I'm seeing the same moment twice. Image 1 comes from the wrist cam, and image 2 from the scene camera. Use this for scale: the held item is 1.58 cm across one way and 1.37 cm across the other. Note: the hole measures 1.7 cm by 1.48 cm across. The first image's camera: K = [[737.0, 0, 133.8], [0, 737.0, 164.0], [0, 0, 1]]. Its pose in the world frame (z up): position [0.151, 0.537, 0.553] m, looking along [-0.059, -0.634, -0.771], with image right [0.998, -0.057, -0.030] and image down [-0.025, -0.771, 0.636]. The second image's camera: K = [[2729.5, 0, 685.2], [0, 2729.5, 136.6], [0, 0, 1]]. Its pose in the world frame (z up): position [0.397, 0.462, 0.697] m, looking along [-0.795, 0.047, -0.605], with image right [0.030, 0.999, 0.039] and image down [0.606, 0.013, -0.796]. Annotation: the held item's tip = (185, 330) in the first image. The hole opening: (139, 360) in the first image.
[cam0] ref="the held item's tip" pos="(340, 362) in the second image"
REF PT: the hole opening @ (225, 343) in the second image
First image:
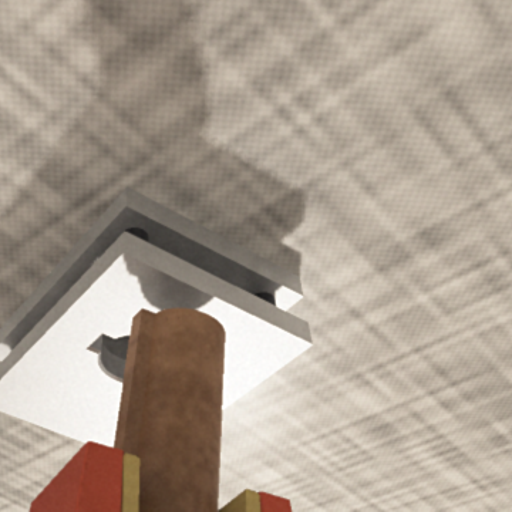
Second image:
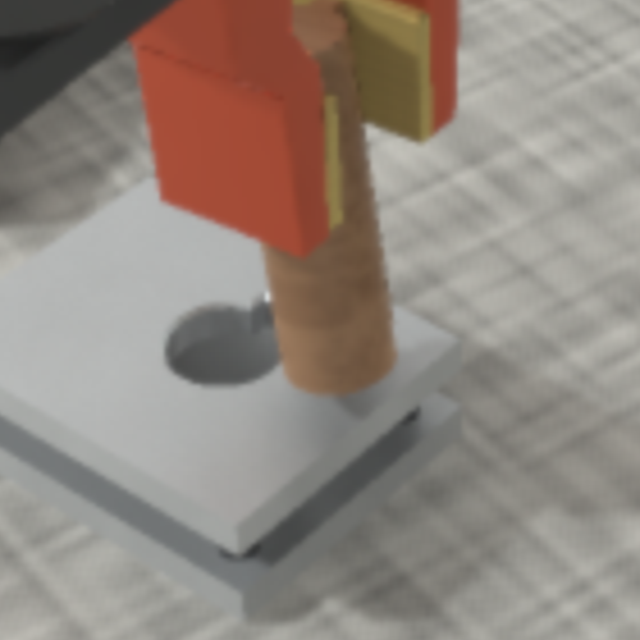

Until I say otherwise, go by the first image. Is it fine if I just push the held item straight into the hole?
Not yet. Swing the held item's rear end 6 degrees right and 6 degrees toward the camera, pivoting on its tip. Turn it 7 degrees clockwise, as seen from its rear end. Shift the held item 0.008 m left and 0.015 m away from the camera. Then slide it straight in.
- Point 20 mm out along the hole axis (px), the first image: (137, 463)
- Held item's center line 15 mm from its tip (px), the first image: (177, 415)
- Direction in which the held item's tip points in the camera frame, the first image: [0.13, -0.71, 0.69]
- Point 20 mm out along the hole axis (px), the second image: (215, 216)
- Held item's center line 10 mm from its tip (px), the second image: (329, 294)
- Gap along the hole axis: 0.005 m
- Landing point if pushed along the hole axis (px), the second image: (341, 390)
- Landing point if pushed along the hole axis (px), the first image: (184, 308)
